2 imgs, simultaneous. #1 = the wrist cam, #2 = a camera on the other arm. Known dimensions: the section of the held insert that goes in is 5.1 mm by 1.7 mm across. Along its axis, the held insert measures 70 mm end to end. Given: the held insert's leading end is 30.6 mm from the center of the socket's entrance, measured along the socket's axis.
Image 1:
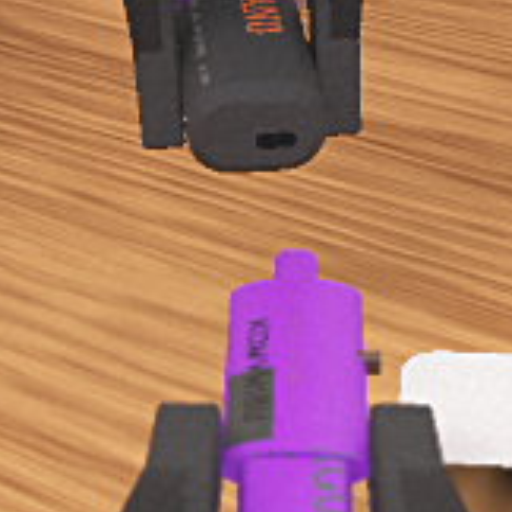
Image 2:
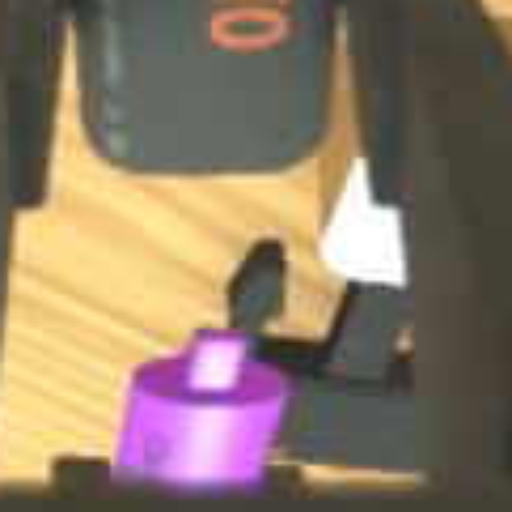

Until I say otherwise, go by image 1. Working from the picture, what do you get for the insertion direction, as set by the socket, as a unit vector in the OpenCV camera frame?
[-0.11, -0.68, 0.72]
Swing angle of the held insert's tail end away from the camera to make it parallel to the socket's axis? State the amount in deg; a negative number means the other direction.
0
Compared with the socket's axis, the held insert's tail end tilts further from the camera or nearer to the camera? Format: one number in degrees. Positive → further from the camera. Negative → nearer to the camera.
0
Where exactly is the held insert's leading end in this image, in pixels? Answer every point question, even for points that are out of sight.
(296, 254)
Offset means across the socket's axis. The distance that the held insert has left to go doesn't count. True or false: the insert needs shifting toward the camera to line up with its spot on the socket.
False
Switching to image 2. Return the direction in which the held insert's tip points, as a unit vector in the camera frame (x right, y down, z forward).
[0.12, -0.66, -0.74]
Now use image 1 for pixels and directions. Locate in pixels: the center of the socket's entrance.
(276, 140)
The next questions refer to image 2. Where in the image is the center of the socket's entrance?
(236, 111)
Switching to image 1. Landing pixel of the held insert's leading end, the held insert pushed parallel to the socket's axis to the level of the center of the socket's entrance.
(270, 131)
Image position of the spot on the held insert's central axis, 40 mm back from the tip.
(294, 493)
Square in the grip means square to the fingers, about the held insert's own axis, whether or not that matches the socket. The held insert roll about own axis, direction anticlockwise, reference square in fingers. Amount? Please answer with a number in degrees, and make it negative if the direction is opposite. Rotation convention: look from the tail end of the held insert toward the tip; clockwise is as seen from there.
0
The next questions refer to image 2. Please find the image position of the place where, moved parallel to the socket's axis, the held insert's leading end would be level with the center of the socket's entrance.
(226, 127)
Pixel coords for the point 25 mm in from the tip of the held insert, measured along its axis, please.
(190, 458)
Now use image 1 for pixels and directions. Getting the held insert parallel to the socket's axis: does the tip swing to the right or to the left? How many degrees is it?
Left, 7 degrees
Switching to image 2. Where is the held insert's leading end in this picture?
(221, 334)
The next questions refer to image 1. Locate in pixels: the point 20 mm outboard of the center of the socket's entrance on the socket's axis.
(292, 218)
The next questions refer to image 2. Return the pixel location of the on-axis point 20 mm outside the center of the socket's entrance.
(232, 255)
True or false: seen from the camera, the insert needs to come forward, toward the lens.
False
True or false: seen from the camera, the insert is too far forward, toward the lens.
True
